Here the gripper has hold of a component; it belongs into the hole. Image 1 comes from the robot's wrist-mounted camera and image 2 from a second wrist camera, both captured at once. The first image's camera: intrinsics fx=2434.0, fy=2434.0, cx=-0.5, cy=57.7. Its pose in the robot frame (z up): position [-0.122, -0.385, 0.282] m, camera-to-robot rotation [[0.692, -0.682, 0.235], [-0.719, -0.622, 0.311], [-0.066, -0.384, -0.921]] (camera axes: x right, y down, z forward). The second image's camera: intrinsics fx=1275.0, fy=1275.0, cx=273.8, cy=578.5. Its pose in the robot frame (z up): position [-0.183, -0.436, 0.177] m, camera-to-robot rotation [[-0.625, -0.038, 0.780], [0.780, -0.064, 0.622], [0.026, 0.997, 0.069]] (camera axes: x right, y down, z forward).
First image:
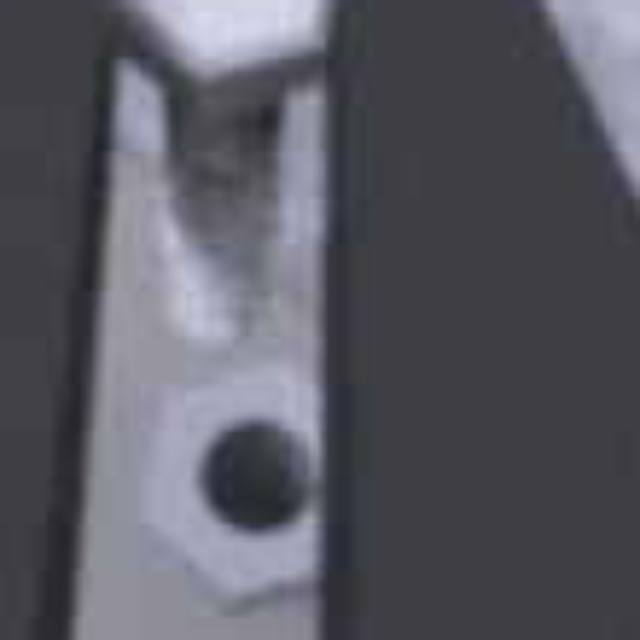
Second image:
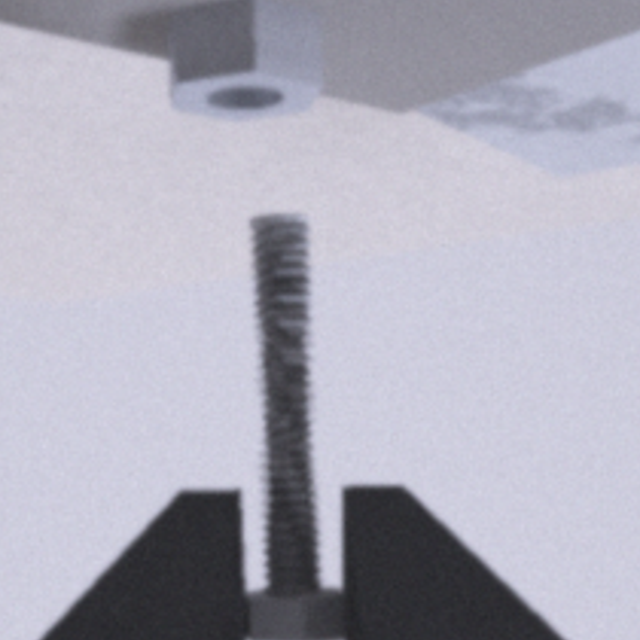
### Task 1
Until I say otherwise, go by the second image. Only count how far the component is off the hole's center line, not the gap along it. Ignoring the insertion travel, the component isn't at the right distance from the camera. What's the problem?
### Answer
It's too far from the camera.
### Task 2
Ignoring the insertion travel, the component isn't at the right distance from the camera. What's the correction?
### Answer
Bring it closer to the camera.
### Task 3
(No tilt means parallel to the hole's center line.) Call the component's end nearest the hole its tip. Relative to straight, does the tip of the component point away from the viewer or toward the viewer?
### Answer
toward
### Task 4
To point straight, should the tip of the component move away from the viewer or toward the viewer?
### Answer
away
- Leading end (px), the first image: (219, 296)
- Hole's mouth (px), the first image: (257, 476)
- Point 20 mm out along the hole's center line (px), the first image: (270, 386)
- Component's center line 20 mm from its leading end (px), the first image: (222, 151)
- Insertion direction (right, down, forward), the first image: [0.07, 0.38, 0.92]
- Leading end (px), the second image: (279, 217)
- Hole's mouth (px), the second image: (244, 98)
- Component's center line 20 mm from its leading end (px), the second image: (287, 435)
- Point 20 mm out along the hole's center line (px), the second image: (251, 334)
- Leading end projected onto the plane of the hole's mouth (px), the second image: (277, 124)
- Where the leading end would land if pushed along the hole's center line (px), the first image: (216, 339)
